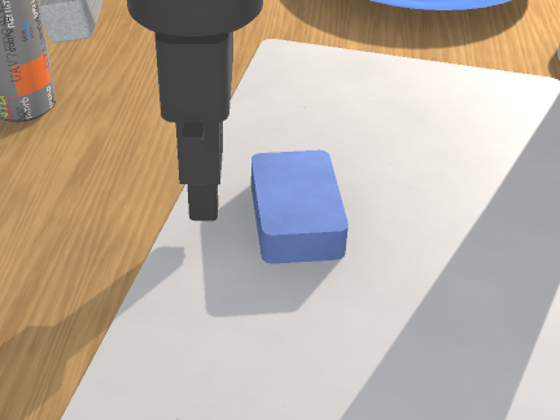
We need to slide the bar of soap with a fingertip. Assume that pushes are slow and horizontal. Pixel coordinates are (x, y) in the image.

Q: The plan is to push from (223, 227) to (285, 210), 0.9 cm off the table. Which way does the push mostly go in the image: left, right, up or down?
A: right

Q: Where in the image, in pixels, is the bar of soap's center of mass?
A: (296, 204)

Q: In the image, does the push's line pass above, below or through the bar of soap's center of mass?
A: Through it

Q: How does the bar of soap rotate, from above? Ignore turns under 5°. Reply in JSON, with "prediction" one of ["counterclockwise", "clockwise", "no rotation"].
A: {"prediction": "no rotation"}
